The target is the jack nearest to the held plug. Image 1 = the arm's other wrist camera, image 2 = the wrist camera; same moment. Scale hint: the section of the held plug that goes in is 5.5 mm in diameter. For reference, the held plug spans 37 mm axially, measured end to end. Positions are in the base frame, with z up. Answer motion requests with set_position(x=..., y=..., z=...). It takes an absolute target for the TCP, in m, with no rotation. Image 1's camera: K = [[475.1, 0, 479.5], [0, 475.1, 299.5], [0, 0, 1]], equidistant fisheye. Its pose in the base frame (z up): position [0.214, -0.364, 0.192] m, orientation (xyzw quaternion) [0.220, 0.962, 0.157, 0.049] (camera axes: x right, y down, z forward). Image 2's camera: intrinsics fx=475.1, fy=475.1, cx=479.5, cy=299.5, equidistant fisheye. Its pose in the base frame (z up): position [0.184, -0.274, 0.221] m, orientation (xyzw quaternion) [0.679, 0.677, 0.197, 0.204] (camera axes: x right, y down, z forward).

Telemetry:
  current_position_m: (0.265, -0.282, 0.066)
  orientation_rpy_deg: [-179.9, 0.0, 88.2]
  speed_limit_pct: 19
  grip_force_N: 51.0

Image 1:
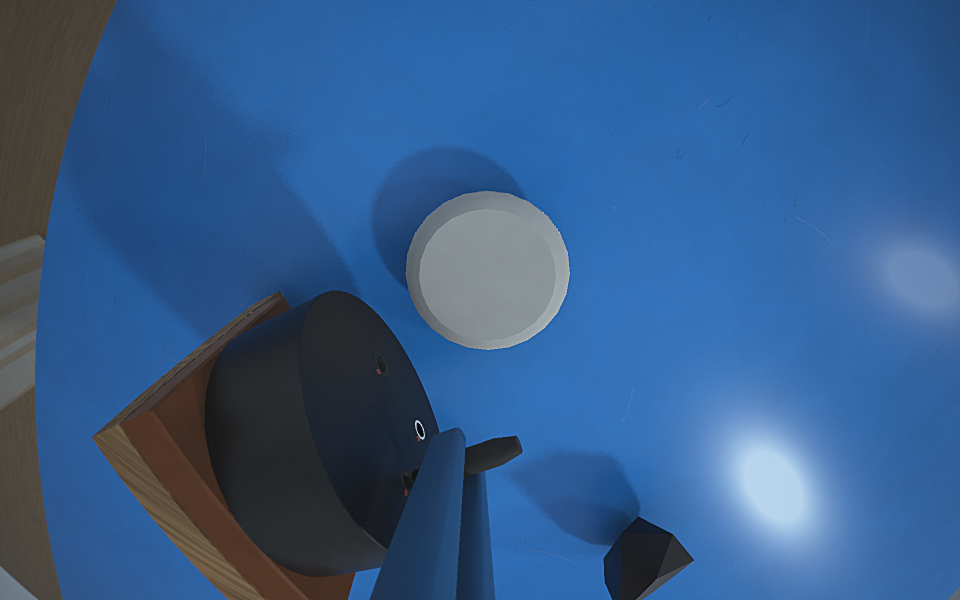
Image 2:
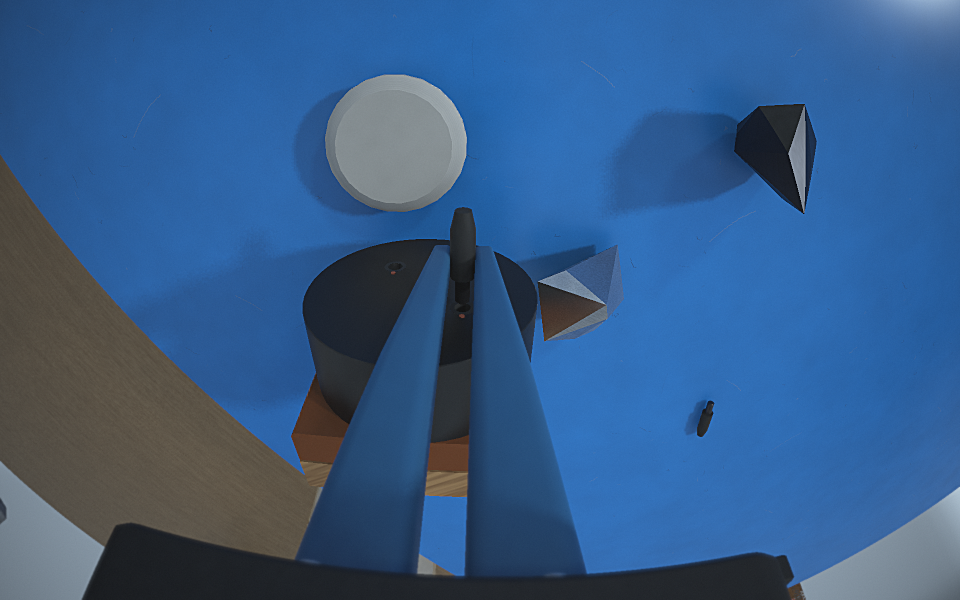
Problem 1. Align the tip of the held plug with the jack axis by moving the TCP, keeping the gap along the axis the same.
set_position(x=0.265, y=-0.282, z=0.066)
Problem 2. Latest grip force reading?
51.0 N
